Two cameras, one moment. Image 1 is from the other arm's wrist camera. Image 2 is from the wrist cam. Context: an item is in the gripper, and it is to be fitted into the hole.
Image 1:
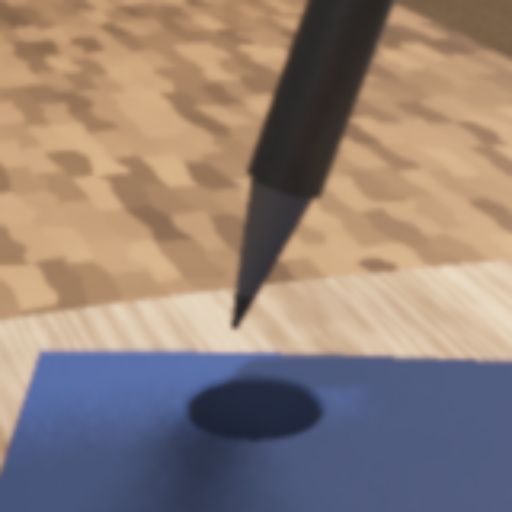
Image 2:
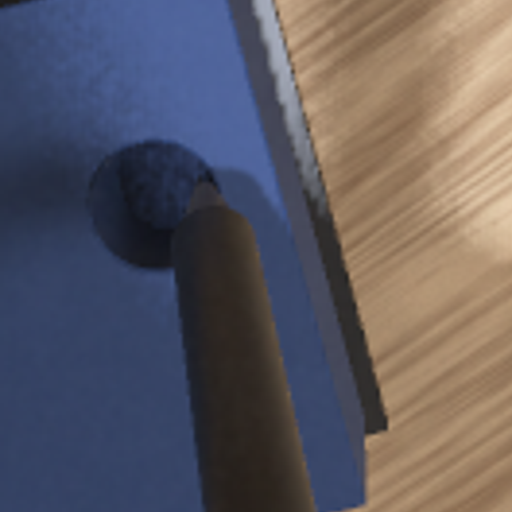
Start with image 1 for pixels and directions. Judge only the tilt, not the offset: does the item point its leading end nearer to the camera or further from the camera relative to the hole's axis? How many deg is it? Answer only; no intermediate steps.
4° nearer

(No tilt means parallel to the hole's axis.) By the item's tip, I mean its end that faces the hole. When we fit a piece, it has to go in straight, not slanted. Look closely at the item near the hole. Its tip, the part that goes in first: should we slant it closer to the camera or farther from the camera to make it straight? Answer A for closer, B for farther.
B

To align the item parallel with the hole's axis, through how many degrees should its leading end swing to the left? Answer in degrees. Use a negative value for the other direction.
-16

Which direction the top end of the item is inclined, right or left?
It is inclined to the right.
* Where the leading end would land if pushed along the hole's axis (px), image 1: (233, 378)

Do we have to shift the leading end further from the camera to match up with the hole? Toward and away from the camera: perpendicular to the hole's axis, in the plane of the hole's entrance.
No

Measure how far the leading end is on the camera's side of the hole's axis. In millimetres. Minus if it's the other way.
-8.5
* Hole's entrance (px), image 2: (155, 206)
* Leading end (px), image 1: (233, 328)
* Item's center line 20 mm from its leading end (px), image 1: (279, 198)
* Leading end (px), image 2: (202, 178)

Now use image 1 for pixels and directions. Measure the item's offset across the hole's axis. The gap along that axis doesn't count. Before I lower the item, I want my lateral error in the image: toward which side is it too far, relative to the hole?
The left.

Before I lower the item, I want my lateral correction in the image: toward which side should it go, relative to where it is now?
The right.
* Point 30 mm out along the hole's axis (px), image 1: (260, 200)
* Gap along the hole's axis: 7.8 mm
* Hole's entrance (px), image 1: (254, 406)
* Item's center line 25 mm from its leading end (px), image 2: (215, 254)
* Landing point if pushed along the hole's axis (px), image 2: (206, 170)
